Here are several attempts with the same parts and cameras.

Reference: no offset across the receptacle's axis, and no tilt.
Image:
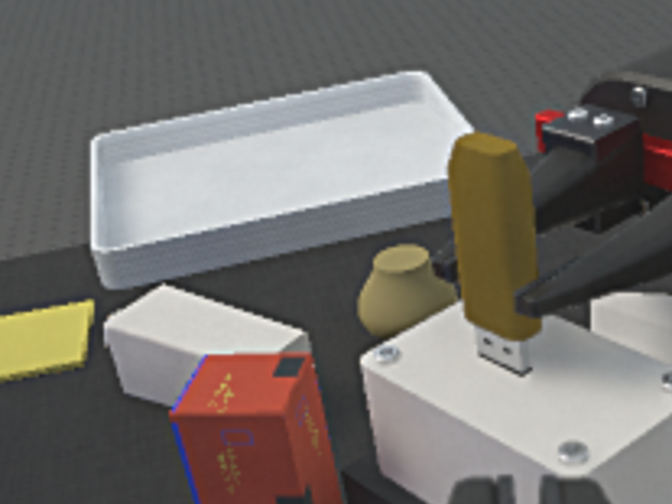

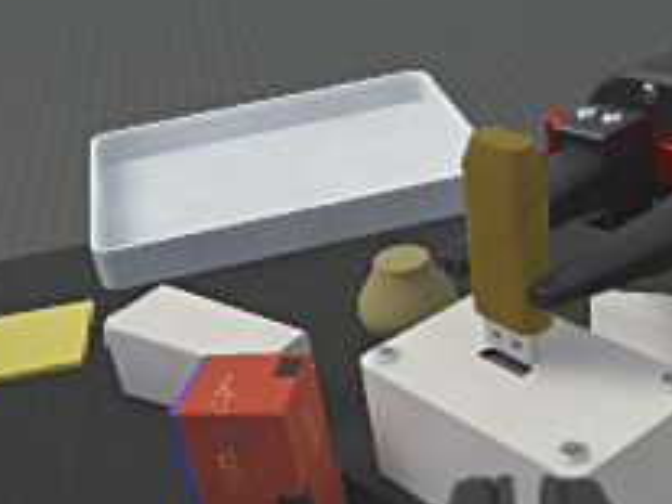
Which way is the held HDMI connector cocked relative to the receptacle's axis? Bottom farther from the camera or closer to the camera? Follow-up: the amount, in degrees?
farther, 1.8 degrees
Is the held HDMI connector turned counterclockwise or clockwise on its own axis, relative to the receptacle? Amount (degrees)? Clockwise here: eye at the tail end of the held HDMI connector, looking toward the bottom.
0.0 degrees
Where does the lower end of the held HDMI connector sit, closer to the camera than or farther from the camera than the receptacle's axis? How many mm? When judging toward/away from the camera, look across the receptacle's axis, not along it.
farther, 1 mm
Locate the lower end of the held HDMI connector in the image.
[515, 351]

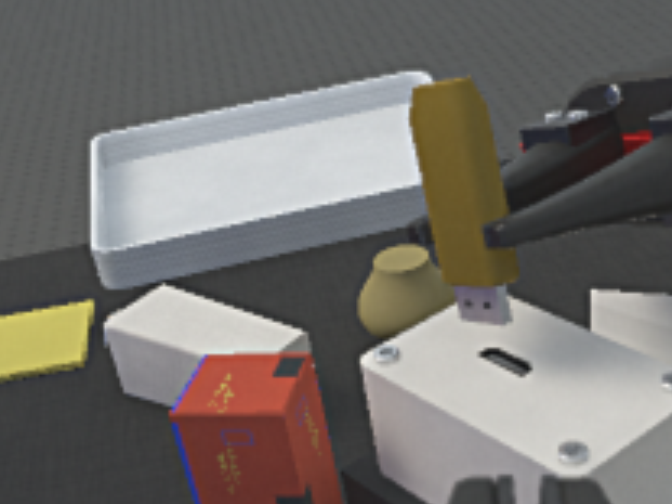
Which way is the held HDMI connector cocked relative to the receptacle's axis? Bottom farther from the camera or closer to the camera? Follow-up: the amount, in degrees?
closer, 15.0 degrees
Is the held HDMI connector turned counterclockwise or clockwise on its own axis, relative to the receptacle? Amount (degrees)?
0.0 degrees
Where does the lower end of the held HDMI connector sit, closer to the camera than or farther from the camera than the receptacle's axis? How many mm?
closer, 2 mm
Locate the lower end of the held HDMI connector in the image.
[489, 320]

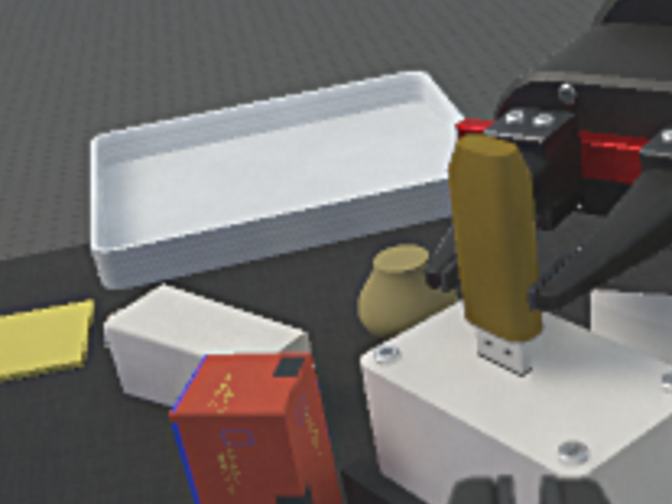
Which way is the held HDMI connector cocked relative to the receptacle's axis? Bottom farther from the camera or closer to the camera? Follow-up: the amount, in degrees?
farther, 0.1 degrees
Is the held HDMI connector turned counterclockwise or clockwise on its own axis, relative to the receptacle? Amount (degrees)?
0.0 degrees
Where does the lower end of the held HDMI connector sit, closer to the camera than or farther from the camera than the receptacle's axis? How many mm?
0 mm
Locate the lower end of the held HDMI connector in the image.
[507, 359]

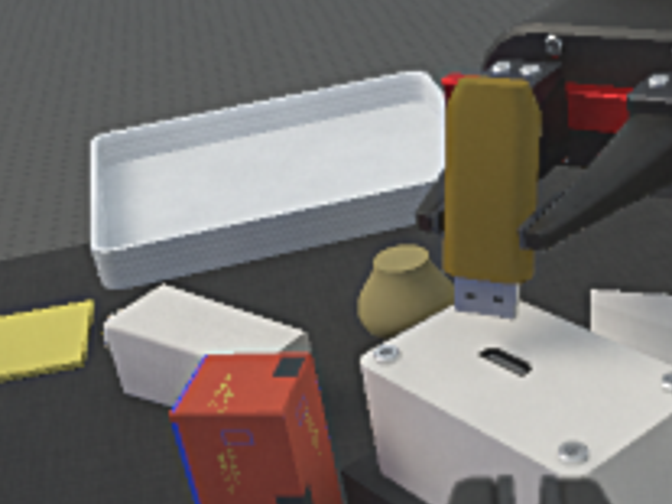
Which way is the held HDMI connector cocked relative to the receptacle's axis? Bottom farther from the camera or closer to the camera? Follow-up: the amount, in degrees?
closer, 7.4 degrees
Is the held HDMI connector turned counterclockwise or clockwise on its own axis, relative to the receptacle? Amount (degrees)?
counterclockwise, 28.9 degrees
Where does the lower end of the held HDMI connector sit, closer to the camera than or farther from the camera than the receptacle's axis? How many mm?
farther, 6 mm
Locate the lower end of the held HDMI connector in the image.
[487, 312]

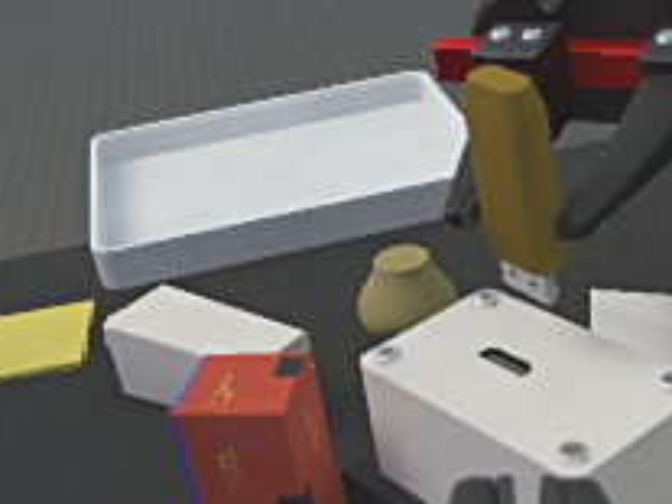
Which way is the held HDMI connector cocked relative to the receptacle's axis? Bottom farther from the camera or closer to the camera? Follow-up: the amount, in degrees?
farther, 7.0 degrees
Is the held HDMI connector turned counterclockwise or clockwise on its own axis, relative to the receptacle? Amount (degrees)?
clockwise, 3.4 degrees
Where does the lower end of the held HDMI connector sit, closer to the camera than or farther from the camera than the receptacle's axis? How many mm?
farther, 6 mm
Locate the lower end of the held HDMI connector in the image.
[533, 289]

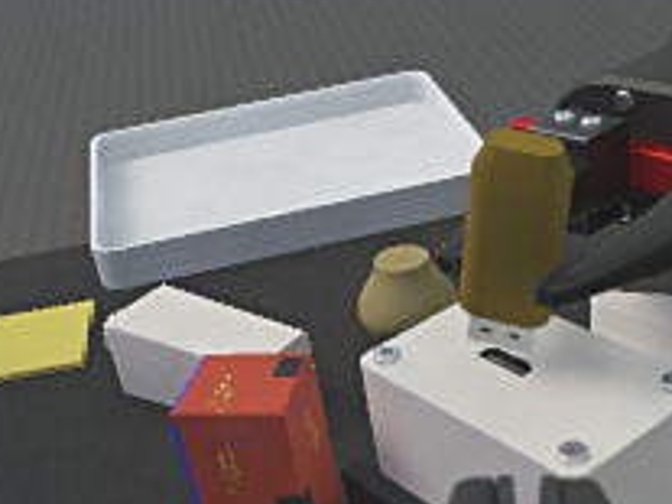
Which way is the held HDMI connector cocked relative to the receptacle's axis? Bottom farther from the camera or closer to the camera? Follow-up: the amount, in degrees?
farther, 11.2 degrees
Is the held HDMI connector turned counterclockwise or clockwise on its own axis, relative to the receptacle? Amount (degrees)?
counterclockwise, 31.4 degrees
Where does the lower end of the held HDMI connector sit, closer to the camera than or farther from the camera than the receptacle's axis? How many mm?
closer, 1 mm
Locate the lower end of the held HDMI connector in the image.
[500, 341]

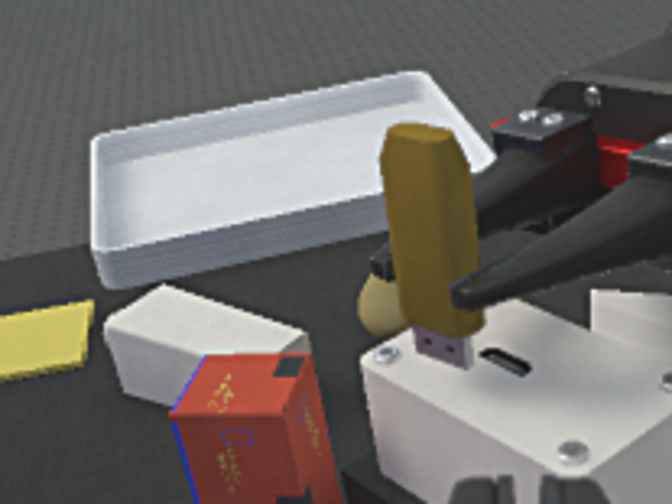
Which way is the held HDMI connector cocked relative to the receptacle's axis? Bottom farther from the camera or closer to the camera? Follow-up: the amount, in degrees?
farther, 0.1 degrees
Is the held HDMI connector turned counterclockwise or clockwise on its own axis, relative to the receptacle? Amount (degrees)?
counterclockwise, 8.3 degrees
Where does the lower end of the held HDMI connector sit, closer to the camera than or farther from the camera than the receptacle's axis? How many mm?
closer, 9 mm
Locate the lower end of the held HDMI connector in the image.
[447, 357]
